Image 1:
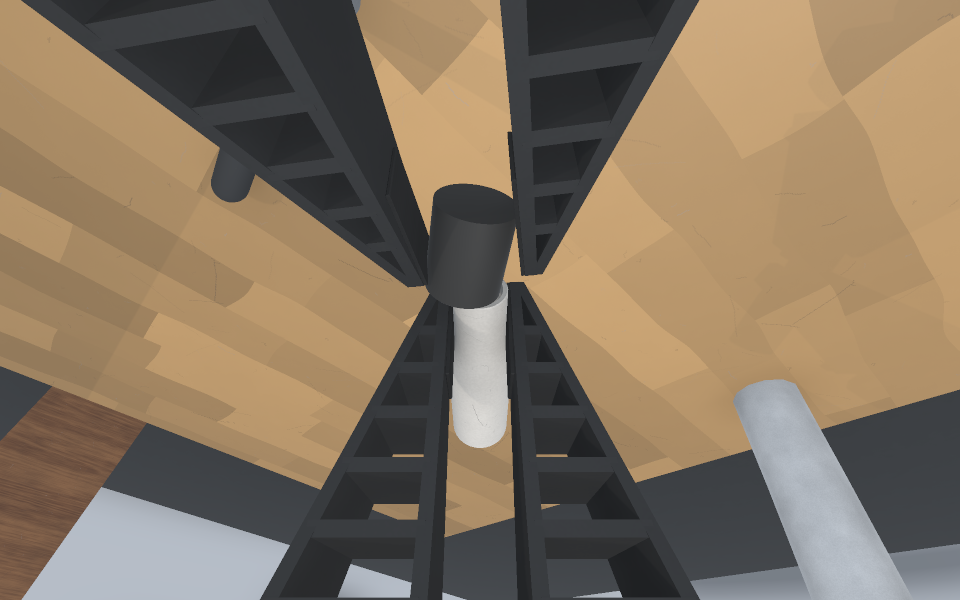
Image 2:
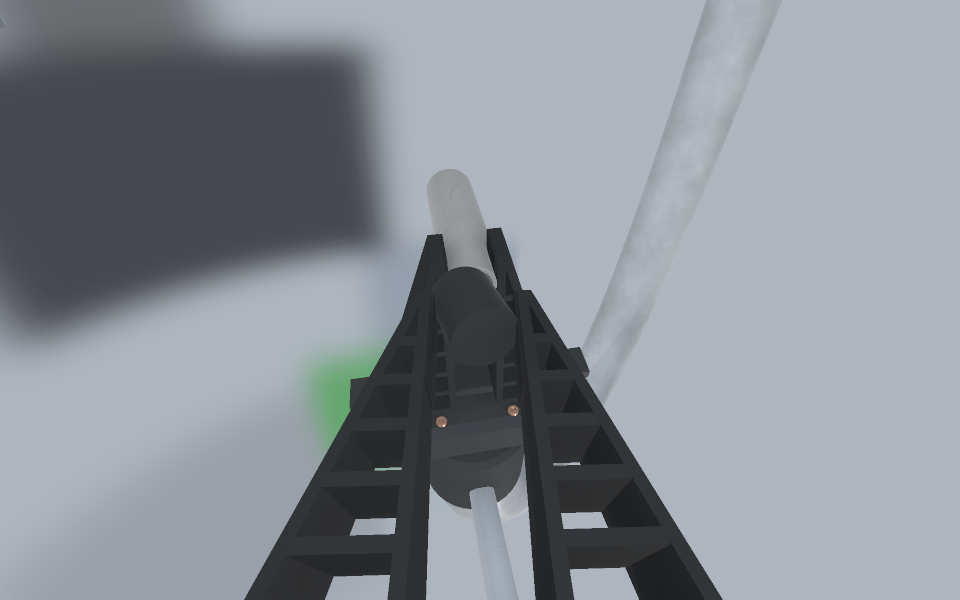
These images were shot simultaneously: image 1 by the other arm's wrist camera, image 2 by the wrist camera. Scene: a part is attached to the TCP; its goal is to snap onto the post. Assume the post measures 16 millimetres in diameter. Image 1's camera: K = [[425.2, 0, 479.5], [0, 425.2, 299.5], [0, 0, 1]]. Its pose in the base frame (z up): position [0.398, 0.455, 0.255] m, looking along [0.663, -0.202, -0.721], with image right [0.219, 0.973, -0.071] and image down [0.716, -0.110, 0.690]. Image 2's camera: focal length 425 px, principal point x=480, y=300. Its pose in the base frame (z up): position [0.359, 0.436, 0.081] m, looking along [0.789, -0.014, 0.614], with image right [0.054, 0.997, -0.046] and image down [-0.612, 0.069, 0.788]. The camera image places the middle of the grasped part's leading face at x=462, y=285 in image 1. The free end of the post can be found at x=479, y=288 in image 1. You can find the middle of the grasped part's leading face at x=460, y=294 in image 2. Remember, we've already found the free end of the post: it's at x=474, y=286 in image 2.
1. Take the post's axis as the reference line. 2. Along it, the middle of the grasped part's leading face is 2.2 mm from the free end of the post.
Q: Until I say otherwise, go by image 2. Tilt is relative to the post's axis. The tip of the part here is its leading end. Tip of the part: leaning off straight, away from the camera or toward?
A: Away
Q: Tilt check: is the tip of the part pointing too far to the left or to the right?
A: left
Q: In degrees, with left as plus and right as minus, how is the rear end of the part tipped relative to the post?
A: -10.2°
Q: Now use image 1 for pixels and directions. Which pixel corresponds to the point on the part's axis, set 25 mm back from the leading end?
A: x=476, y=202
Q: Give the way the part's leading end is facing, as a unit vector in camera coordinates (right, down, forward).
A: [-0.16, 0.77, 0.61]
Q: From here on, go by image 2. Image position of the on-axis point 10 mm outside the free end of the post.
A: x=478, y=305
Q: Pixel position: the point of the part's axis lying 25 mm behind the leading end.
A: x=485, y=337
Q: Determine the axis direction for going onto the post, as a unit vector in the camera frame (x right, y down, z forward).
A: [-0.17, -0.63, 0.76]
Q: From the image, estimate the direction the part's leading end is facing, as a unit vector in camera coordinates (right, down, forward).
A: [-0.32, -0.51, 0.80]
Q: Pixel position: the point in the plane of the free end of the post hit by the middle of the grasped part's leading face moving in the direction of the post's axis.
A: x=460, y=290
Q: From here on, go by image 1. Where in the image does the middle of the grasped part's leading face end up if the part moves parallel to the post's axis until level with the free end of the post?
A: x=462, y=290
